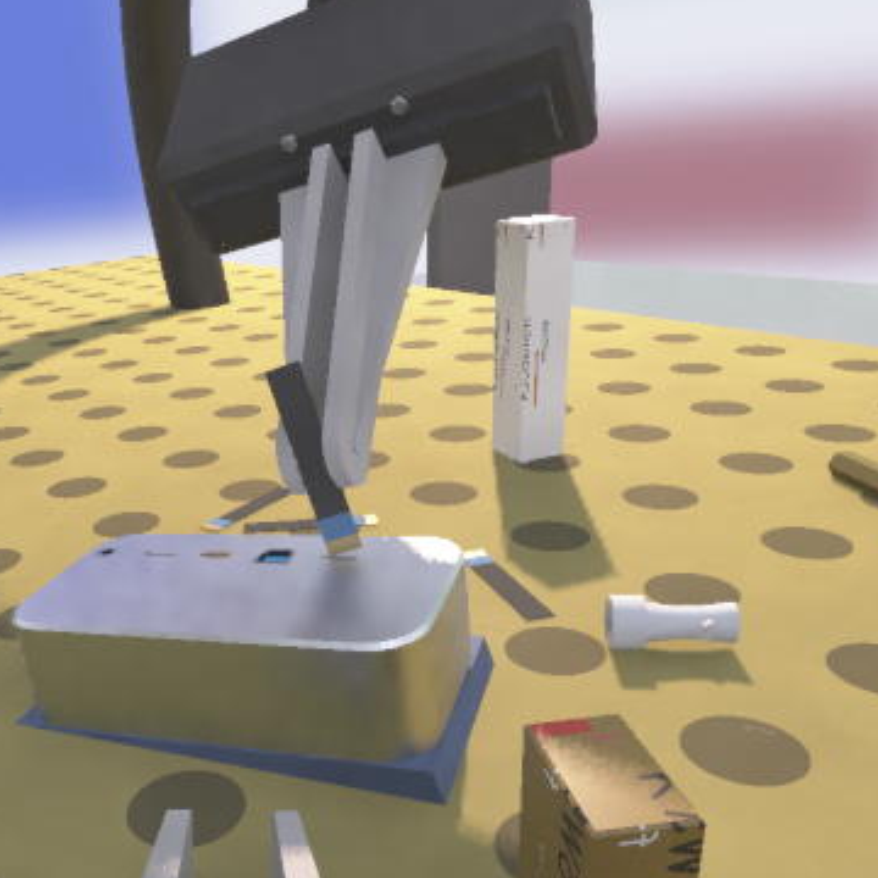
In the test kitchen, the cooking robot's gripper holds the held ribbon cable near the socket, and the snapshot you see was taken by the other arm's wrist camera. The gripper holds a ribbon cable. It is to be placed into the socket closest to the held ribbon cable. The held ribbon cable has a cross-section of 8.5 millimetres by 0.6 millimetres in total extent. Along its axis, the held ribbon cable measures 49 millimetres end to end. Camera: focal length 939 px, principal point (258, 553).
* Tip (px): (346, 551)
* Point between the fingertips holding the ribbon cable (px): (318, 483)
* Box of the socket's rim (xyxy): [319, 555, 357, 559]
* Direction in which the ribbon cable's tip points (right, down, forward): [0.34, 0.88, 0.34]
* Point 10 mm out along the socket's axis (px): (333, 520)
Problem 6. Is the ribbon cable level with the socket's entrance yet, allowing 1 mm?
Yes
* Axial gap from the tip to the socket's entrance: 1 mm
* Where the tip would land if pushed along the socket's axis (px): (346, 555)
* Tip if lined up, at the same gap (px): (338, 553)
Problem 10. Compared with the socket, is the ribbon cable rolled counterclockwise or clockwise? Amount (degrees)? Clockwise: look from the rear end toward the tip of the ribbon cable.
Unclear from this view: somewhere between 4° clockwise and 29° counterclockwise. I'd look again from closer, or from another side.
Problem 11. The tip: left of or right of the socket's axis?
Right
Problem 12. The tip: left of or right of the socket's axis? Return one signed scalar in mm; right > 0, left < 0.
2
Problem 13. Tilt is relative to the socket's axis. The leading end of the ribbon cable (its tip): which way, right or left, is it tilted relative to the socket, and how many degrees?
Right, 11°
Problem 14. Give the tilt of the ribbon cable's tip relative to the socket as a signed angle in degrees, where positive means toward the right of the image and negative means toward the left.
+11°
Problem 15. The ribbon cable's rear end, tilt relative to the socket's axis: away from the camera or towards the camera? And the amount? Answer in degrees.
Away, 1°
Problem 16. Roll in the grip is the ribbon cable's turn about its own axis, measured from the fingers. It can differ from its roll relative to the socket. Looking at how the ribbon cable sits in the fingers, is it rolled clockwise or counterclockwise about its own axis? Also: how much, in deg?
Unclear from this view: probably between 6° clockwise and 28° counterclockwise. A closer look or another angle would help.
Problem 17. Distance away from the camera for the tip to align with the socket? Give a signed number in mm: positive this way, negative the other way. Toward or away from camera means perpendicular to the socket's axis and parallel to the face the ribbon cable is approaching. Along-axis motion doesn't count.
-1
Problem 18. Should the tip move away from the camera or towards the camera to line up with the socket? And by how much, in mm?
Towards, 1 mm
